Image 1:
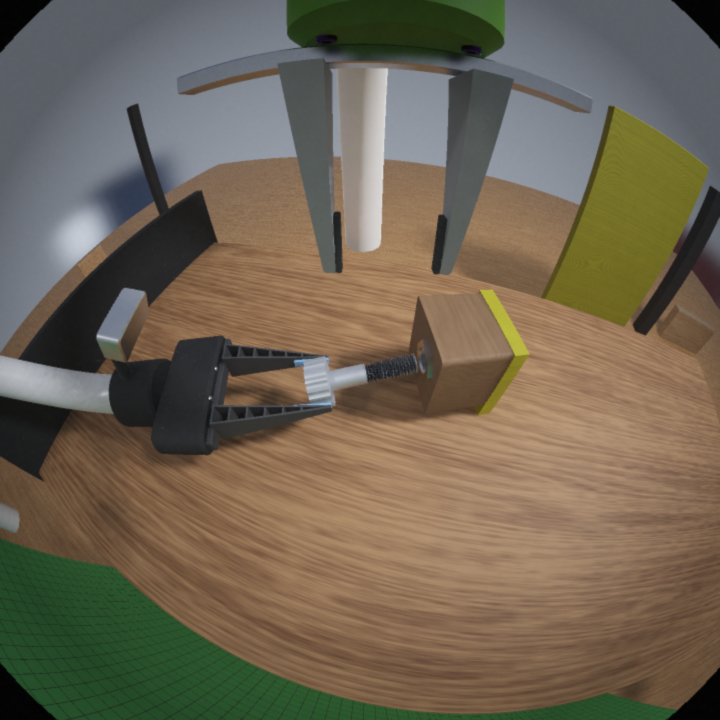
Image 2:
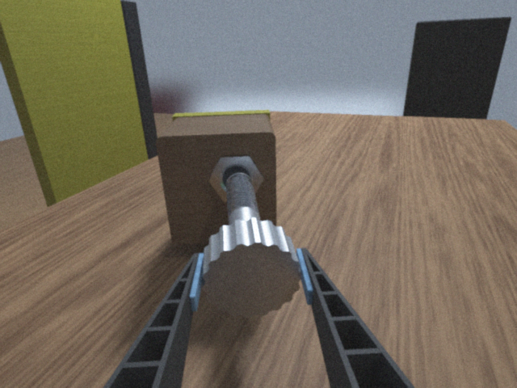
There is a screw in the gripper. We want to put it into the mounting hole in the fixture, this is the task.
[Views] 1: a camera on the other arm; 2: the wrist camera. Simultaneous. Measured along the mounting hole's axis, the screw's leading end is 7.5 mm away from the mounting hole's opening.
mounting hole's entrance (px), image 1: [422, 360]
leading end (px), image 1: [415, 363]
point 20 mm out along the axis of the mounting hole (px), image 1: [402, 362]
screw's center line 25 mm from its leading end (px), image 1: [389, 368]
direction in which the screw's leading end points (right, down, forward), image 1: [0.98, -0.20, 0.03]
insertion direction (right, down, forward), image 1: [0.99, -0.10, 0.06]
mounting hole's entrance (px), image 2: [236, 180]
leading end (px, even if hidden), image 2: [239, 183]
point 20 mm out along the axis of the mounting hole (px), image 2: [235, 190]
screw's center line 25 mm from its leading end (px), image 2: [241, 200]
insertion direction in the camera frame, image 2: [-0.04, -0.41, 0.91]
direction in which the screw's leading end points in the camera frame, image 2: [-0.11, -0.48, 0.87]
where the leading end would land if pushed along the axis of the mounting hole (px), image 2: [239, 180]
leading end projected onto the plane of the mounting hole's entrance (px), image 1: [422, 362]

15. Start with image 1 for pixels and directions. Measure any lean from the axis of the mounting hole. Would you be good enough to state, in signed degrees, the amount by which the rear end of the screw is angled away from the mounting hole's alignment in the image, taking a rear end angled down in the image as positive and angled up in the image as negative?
+6.3°

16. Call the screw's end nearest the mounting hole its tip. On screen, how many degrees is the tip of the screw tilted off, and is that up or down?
6.3°, up

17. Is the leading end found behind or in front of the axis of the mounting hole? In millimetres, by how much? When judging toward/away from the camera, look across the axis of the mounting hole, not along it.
1.1 mm in front

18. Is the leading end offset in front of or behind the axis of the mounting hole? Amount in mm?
1.1 mm in front

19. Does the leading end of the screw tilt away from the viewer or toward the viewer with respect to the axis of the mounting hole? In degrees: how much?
1.9° toward

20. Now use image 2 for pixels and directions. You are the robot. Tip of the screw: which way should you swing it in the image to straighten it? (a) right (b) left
a

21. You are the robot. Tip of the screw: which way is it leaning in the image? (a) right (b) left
b
